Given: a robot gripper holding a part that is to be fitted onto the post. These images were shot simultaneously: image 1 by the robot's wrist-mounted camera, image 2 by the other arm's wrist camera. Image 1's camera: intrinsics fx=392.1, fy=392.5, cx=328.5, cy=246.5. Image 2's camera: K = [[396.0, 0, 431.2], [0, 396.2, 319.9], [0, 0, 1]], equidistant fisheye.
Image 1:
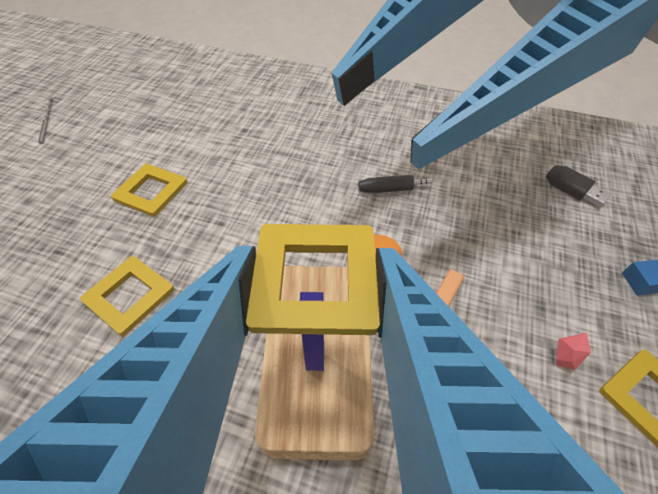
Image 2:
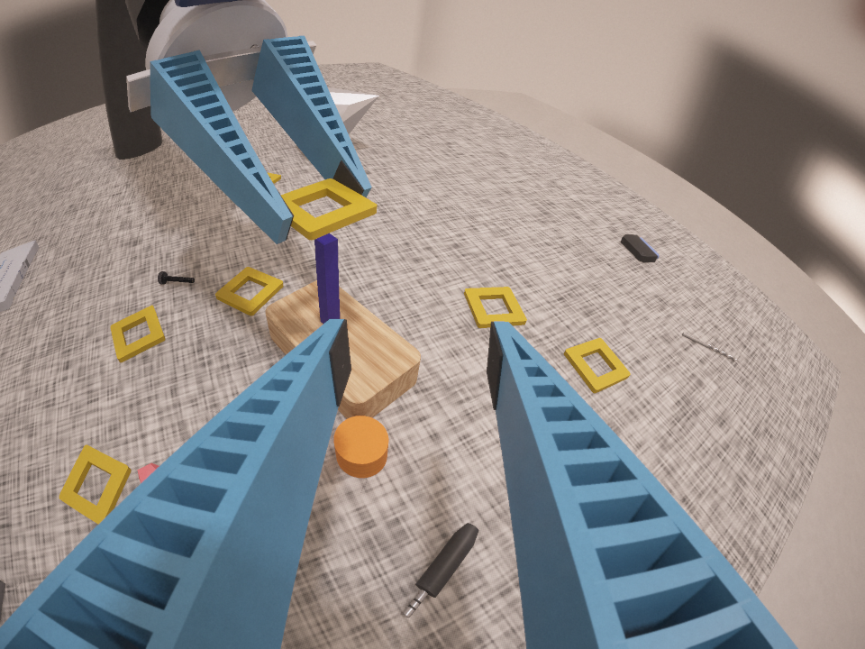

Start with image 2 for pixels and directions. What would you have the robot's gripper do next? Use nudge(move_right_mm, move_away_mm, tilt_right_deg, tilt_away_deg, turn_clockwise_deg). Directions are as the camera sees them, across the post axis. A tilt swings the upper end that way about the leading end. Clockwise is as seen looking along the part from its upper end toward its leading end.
nudge(1.7, 0.6, 0, 0, 0)
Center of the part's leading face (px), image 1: (315,279)
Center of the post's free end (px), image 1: (311,301)
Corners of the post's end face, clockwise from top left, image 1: (301,292), (321,292), (321,310), (300,310)
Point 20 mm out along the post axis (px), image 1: (309,268)
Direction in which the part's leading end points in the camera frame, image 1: [0.00, 0.60, 0.80]
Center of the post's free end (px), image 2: (326,237)
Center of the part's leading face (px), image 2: (321,210)
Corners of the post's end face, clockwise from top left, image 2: (316,236), (327,231), (336,237), (324,243)
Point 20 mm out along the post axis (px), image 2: (325,198)
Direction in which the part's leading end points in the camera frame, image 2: [-0.13, 0.70, 0.70]
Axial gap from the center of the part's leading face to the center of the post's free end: 14.8 mm
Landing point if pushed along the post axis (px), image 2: (322,238)
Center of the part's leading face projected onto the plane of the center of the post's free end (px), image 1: (316,302)
